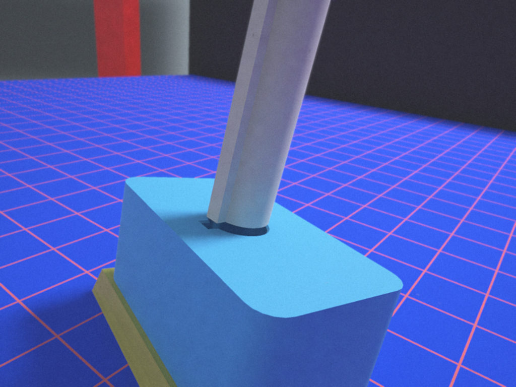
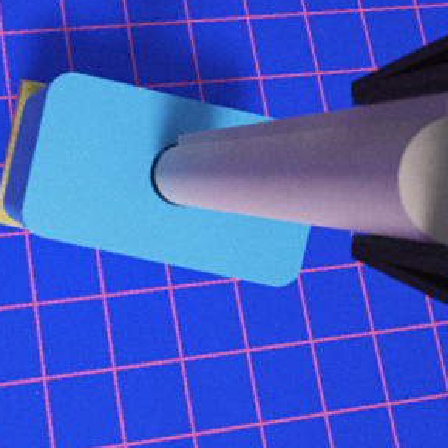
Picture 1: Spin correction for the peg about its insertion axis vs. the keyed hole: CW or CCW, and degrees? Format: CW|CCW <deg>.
CW 12

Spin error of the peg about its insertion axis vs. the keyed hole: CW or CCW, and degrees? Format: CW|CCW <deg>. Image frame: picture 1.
CCW 12

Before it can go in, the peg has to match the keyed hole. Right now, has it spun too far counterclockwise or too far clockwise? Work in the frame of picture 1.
counterclockwise

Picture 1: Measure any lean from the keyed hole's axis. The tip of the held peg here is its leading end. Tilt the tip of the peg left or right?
Right

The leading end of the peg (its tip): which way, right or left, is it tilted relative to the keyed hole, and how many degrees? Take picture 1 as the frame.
Left, 2°

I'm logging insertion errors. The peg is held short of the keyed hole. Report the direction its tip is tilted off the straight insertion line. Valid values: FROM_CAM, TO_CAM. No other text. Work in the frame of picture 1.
FROM_CAM

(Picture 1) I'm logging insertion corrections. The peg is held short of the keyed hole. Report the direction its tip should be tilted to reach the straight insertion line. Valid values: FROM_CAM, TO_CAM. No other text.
TO_CAM
